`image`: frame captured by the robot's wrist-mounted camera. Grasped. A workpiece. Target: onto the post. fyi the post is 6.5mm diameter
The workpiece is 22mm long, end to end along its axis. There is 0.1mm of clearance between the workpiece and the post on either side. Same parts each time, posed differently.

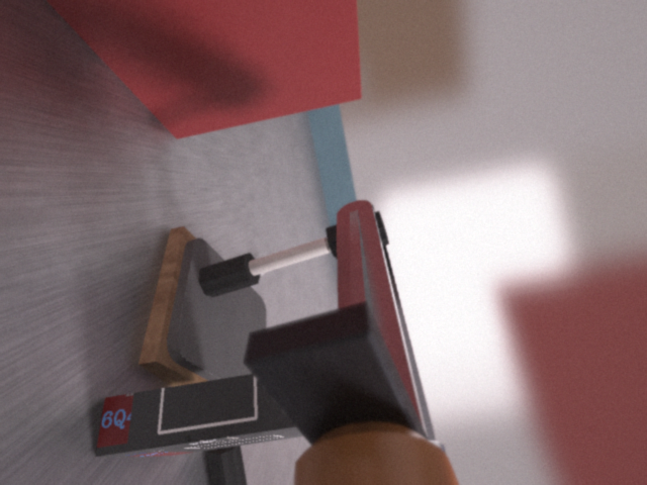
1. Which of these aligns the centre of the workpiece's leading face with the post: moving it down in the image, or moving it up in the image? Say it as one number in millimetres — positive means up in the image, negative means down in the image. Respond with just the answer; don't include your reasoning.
0

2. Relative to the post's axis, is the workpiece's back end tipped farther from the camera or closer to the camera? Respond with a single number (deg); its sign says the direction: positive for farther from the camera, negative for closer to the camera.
0
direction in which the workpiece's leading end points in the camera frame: [-0.93, 0.29, 0.21]

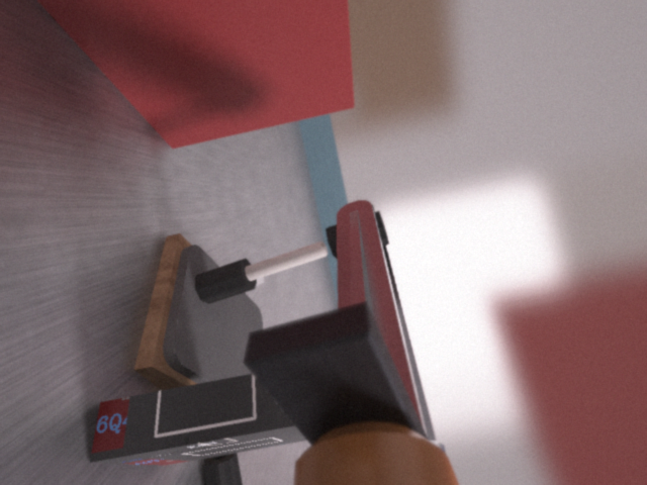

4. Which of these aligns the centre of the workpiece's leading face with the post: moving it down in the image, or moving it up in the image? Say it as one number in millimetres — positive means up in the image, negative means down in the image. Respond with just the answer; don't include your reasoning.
-1

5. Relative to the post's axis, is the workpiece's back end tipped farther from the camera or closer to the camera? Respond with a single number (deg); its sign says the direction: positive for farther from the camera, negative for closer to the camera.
-2
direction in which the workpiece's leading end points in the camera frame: [-0.93, 0.29, 0.21]

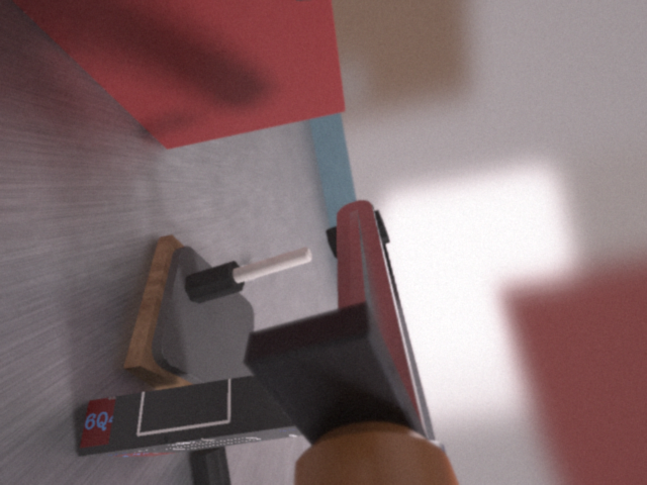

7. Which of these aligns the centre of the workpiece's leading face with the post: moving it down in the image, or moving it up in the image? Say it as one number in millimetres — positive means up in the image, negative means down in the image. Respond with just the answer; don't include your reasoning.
-1

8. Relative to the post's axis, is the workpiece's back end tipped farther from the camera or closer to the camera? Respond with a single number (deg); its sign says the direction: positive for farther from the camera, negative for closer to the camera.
0
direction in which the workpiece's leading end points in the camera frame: [-0.91, 0.35, 0.22]

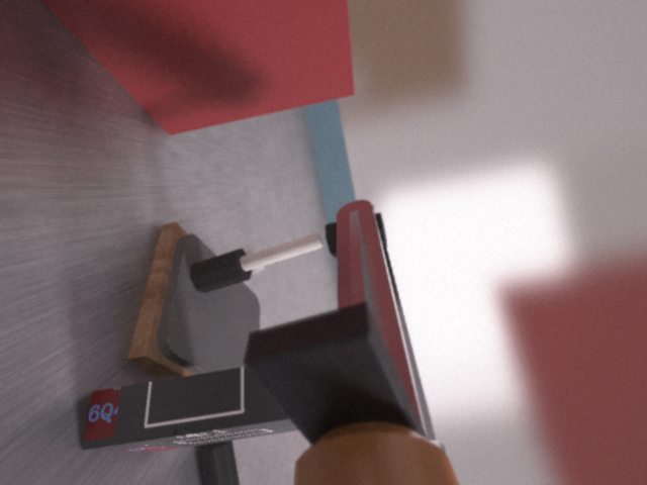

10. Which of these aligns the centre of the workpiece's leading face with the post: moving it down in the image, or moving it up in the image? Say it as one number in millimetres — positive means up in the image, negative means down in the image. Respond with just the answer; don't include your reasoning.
1

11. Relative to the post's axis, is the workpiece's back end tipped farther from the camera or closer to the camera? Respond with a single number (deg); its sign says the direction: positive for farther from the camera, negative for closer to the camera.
-1
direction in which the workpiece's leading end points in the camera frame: [-0.95, 0.19, 0.23]
